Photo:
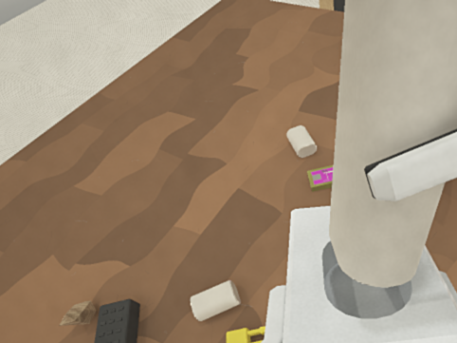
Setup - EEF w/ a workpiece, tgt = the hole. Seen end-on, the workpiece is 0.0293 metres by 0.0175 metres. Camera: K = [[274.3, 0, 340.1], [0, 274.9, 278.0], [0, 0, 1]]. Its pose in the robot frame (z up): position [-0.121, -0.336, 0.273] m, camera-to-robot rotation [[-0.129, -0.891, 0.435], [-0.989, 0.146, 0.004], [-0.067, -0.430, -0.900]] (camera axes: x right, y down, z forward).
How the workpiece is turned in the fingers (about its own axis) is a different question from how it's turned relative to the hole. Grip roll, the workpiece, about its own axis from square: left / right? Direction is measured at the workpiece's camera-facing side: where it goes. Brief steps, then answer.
Across its tip, its midline runs from [337, 251] to [398, 249]
Square in the fingers, that would run from [336, 249] to [399, 252]
So it's rolled about 7° right
Answer: right

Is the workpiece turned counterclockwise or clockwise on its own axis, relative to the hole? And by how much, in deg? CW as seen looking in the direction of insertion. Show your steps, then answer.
Across its tip, its midline runs from [337, 251] to [398, 249]
Matched to the hole, that would run from [336, 250] to [399, 251]
So it's rolled about 6° counterclockwise
Answer: counterclockwise, 6°

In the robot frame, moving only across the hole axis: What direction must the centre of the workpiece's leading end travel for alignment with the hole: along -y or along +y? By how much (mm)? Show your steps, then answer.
Move right ≈ -1.1 mm, along [-0.19, -0.98, 0.01]
Move to the far side ≈ -1.1 mm, along [0.92, -0.18, -0.36]
y: -1.1 × -0.98 + -1.1 × -0.18 = 1.3 mm
Answer: +y, 1.3 mm

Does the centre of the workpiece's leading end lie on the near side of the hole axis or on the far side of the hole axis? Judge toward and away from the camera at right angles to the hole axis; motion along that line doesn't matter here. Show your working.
Tip at [368, 250], hole at [363, 267]
Gap along the axis ≈ 4.5 mm
Pushed straight in, it lands at [368, 264]
Its miss has a component of 3.0 px to the far side
Scale that way ≈ 2.61 px/mm
Offset = 3.0 / 2.61 = 1.1 mm
Answer: far side

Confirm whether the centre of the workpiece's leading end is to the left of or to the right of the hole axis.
right

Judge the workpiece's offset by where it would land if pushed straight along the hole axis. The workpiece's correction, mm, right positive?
-1.1 mm

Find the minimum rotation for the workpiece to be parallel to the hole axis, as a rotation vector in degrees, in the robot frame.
[-8, -4, 3]

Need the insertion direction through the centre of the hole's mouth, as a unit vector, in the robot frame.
[-0.36, 0.06, -0.93]

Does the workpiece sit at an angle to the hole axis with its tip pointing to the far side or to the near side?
near side

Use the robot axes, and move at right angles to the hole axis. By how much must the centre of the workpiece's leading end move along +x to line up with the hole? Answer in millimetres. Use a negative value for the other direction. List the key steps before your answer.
Move right ≈ -1.1 mm, along [-0.19, -0.98, 0.01]
Move to the far side ≈ -1.1 mm, along [0.92, -0.18, -0.36]
x: -1.1 × -0.19 + -1.1 × 0.92 = -0.8 mm
Answer: -0.8

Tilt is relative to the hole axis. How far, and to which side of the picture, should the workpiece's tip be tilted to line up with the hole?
7° to the right
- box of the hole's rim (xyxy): [322, 231, 412, 318]
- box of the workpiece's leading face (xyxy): [332, 224, 408, 287]
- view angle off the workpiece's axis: 58°
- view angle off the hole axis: 49°
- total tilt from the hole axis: 9°
